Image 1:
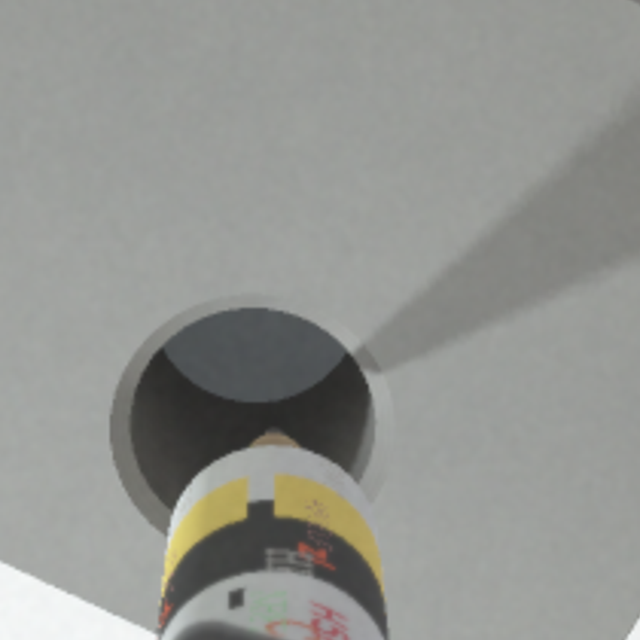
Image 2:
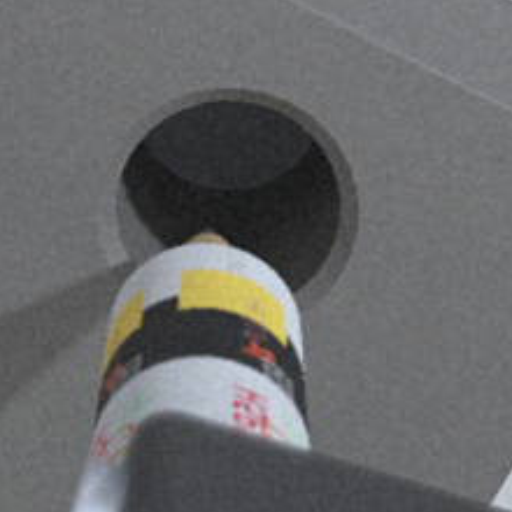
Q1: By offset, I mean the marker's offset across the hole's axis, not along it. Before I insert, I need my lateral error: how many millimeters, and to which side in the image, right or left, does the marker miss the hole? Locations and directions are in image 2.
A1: 1.9 mm, left
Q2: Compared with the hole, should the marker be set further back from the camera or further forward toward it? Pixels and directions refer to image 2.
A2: Further forward
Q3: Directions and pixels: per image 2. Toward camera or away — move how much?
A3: 1.0 mm toward the camera.
